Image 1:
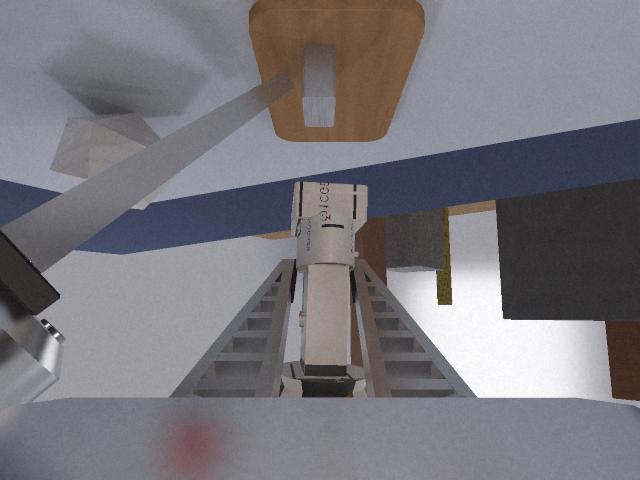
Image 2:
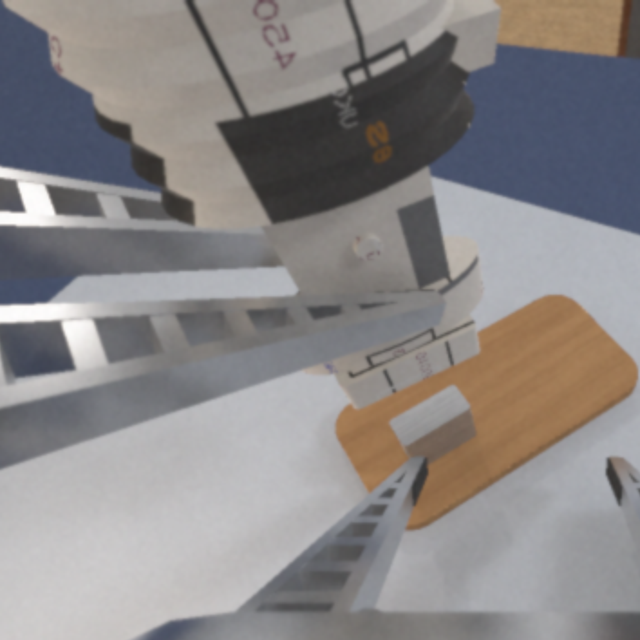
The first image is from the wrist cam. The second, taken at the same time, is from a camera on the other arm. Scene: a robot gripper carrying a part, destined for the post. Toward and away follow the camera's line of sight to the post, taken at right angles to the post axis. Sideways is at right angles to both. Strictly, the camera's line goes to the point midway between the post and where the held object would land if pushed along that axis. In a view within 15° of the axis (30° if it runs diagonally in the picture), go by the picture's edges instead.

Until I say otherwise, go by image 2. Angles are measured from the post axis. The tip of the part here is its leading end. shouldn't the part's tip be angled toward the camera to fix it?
yes
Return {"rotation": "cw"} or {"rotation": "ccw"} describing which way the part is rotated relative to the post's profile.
{"rotation": "cw"}
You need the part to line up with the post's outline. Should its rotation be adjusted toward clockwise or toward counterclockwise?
It should be adjusted toward counterclockwise.
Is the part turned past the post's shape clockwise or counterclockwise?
clockwise
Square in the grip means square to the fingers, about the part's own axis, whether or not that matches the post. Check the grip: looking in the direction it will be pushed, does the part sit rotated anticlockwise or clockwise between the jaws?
It sits rotated clockwise between the jaws.
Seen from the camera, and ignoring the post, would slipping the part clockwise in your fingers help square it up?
No
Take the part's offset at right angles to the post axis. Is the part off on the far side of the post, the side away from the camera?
Yes
